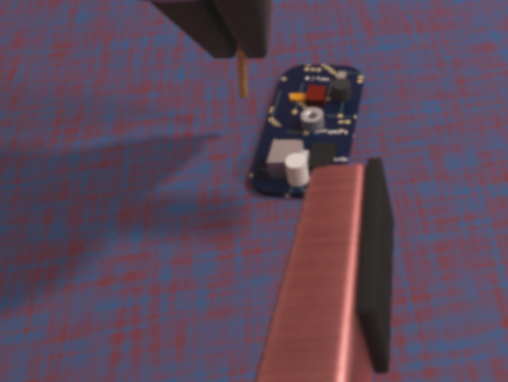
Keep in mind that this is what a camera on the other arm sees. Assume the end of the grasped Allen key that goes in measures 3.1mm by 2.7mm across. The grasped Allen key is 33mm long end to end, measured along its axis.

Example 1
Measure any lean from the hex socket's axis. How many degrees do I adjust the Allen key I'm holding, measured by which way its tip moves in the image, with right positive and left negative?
6°
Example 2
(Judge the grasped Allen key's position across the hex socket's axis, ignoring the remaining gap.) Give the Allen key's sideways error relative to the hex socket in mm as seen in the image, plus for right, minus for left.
-21.5 mm
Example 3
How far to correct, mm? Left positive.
-21.5 mm
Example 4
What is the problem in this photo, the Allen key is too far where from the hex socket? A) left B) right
A
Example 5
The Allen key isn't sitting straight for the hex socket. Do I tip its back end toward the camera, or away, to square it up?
Toward
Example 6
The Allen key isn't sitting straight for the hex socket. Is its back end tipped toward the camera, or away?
Away
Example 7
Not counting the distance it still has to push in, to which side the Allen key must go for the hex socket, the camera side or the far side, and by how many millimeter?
To the camera side, 6.8 mm.
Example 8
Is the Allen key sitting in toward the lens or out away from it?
out
